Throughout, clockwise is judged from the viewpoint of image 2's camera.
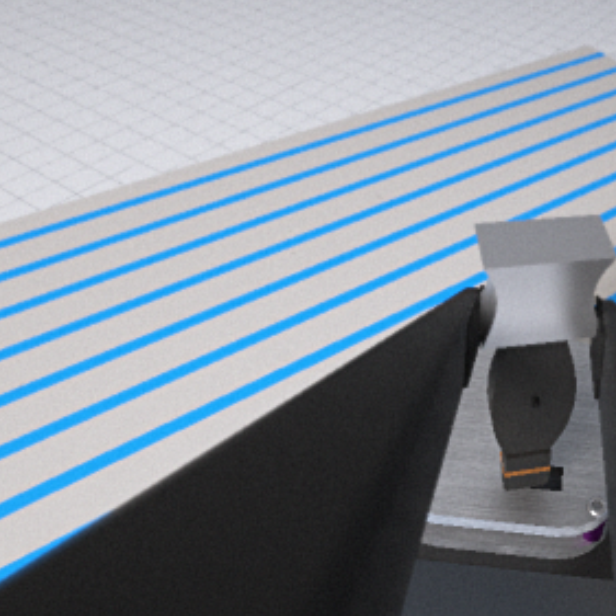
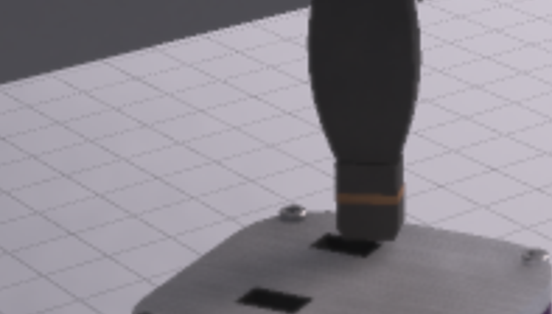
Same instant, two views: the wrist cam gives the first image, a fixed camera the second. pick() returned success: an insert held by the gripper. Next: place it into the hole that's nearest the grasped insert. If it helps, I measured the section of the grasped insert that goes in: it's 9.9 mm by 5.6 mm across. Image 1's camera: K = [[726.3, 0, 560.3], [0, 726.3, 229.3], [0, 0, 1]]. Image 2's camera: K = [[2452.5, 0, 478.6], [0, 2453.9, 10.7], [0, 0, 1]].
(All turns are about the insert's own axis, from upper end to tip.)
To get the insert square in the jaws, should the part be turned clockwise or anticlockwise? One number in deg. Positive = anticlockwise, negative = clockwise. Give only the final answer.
-15
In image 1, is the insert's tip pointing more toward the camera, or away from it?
Away
